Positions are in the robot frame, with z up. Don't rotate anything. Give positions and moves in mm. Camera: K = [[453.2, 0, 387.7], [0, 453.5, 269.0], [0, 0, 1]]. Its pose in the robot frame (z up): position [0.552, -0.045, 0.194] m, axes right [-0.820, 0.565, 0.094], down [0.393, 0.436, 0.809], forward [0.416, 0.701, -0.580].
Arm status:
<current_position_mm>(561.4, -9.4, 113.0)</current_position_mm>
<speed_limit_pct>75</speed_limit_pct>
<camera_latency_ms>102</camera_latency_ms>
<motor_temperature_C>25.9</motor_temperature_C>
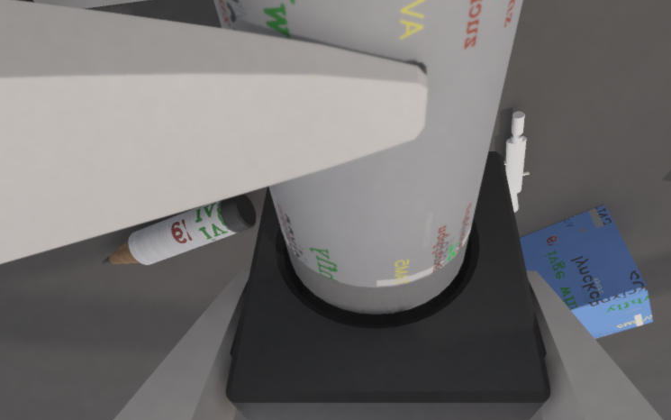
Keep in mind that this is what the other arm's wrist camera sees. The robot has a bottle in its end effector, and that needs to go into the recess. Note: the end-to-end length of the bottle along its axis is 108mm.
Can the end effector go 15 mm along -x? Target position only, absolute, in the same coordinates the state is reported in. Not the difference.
(546.4, -9.4, 113.0)
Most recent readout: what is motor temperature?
25.9 C
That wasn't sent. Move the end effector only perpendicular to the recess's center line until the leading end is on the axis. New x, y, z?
(561.2, -9.4, 109.9)
